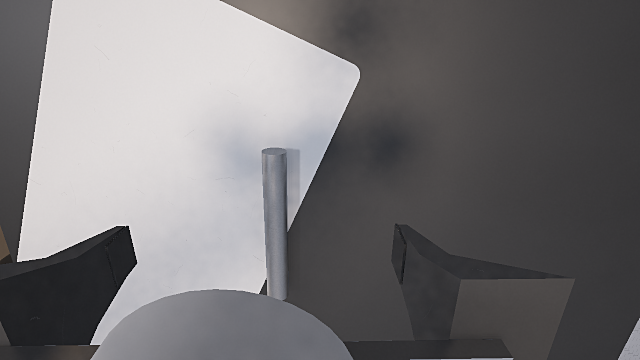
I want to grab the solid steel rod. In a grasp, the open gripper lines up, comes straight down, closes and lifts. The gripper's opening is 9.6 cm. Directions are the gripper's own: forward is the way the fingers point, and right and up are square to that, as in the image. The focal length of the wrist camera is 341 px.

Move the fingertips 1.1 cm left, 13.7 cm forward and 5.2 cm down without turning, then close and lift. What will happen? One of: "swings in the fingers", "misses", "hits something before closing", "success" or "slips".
success

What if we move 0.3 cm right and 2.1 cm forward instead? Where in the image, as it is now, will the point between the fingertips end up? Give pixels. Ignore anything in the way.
(278, 216)
